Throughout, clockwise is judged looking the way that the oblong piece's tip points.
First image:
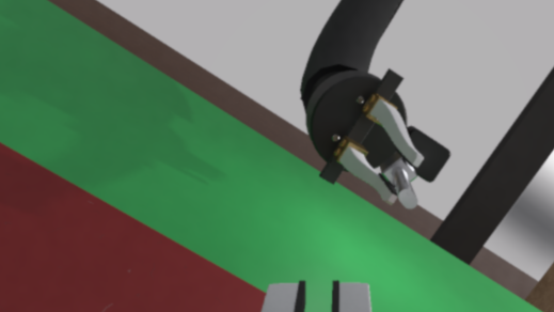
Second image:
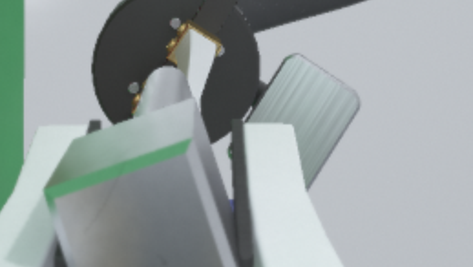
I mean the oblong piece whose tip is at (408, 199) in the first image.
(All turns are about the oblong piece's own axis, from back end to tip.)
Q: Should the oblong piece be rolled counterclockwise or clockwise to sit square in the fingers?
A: clockwise

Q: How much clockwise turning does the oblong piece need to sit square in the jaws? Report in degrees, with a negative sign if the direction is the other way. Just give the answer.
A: +19
